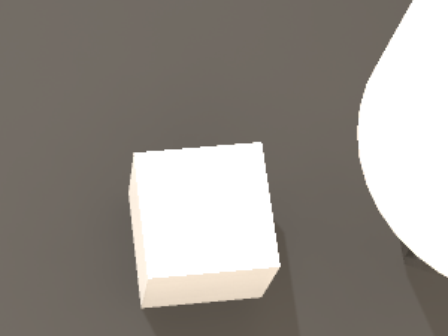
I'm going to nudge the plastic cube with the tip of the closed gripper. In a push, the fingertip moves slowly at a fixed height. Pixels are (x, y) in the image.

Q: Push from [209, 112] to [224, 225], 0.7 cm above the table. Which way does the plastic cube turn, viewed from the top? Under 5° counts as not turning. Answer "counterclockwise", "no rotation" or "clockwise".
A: clockwise
